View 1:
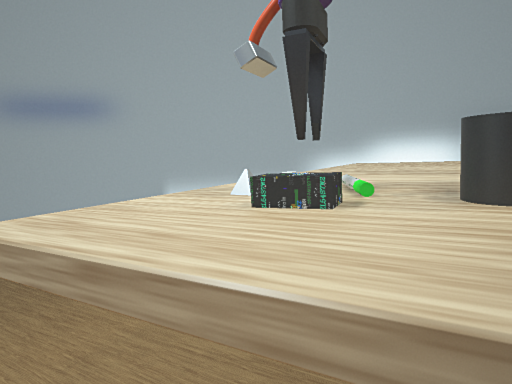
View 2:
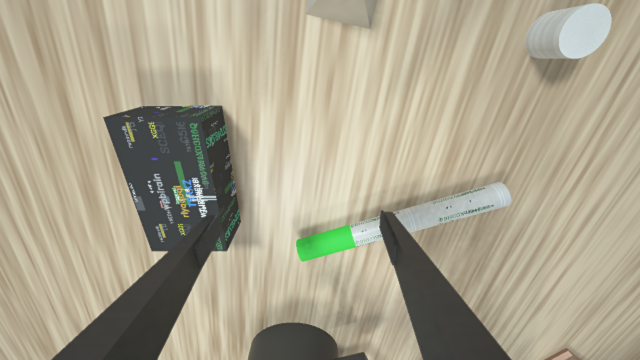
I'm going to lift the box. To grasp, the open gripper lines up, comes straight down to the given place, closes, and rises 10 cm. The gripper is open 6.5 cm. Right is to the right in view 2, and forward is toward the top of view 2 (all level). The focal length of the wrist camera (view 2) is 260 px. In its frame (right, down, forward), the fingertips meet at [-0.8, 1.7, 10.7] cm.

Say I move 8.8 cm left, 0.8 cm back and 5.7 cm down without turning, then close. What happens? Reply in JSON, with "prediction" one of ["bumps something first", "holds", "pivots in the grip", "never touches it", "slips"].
{"prediction": "bumps something first"}

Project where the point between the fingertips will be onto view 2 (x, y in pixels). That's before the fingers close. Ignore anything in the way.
[165, 178]

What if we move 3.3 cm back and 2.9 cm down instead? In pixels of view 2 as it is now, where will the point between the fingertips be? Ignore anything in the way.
[305, 240]
